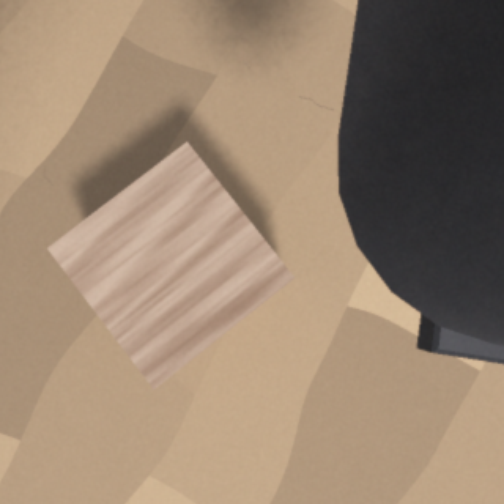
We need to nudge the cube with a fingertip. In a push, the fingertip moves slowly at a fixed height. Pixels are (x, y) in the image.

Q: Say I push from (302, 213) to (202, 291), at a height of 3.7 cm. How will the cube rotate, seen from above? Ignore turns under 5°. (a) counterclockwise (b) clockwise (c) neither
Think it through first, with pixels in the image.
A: In the image, it goes mostly left.
The center of mass is at (182, 268).
The push's line passes below the center of mass.
Pushing left, below the center of mass, turns it clockwise.
Answer: b
